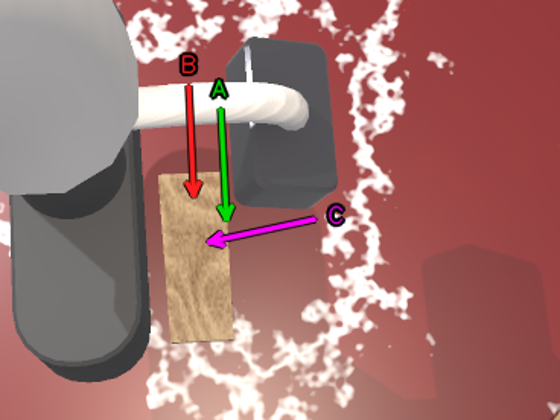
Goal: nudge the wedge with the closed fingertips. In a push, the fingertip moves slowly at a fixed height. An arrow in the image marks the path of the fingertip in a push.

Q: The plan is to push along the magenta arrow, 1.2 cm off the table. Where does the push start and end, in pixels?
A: From (314, 219) to (209, 241)

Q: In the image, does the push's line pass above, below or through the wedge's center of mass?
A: Through it

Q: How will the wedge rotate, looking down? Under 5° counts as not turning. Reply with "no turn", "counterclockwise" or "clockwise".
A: no turn
